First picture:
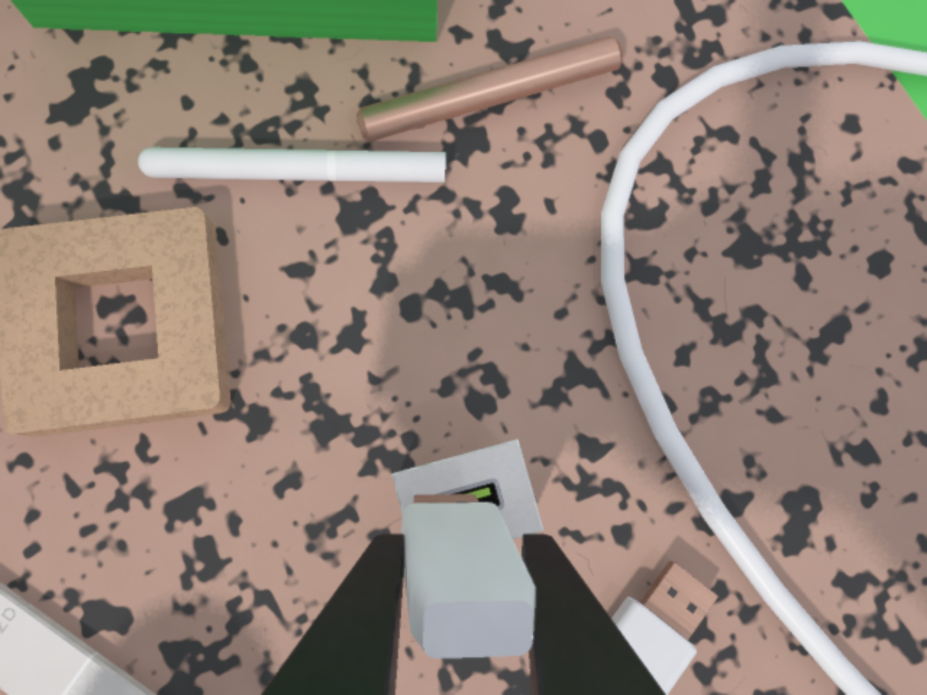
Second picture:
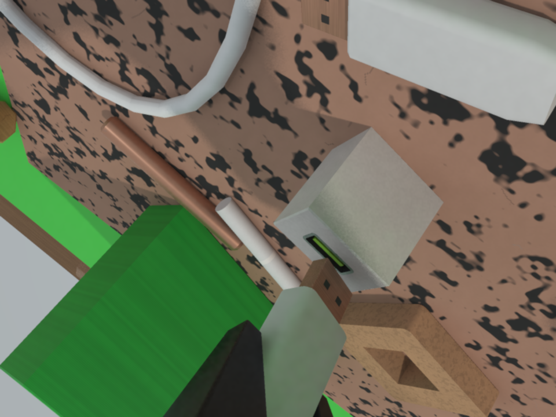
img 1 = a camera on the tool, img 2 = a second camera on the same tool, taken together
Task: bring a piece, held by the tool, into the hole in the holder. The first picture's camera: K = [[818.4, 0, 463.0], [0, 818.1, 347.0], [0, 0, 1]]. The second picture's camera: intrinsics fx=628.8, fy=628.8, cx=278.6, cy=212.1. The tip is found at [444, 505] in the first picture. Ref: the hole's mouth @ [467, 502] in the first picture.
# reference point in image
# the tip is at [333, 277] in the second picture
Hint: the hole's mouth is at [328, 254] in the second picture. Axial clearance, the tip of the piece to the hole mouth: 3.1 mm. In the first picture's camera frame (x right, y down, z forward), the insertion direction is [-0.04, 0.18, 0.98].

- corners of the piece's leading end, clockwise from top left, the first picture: [413, 494], [475, 493], [475, 516], [413, 517]
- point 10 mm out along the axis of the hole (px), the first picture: [469, 502]
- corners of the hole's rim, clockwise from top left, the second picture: [305, 238], [314, 235], [351, 270], [340, 272]
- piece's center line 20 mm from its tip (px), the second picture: [301, 341]
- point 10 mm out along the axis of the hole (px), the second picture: [304, 286]
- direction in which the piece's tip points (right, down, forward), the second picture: [0.40, -0.61, 0.69]
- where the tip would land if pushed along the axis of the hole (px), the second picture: [340, 267]
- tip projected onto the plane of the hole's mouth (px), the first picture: [444, 505]
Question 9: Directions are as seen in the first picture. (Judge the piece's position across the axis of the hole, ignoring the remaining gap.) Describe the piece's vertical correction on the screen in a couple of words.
Move it up
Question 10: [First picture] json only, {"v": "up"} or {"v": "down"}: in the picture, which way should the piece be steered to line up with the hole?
{"v": "up"}
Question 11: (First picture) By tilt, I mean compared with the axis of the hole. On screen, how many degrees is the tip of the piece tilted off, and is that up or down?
18°, up
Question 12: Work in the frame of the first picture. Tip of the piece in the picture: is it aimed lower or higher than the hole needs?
higher
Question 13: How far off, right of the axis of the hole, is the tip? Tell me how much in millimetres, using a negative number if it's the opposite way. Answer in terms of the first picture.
-4.6
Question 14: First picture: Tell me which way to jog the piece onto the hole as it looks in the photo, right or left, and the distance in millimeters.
Right, 4.6 millimeters
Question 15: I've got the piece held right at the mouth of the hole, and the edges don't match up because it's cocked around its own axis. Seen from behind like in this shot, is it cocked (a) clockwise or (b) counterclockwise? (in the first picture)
a
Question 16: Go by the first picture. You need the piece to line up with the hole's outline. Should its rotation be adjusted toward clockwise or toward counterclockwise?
It should be adjusted toward counterclockwise.
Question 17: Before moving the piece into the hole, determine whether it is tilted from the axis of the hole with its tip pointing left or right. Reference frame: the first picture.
left
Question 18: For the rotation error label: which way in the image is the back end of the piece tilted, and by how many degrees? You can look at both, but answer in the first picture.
Right, 4°
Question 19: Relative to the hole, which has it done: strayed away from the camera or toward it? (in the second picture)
away
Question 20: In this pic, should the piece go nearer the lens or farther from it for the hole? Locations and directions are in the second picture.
Nearer
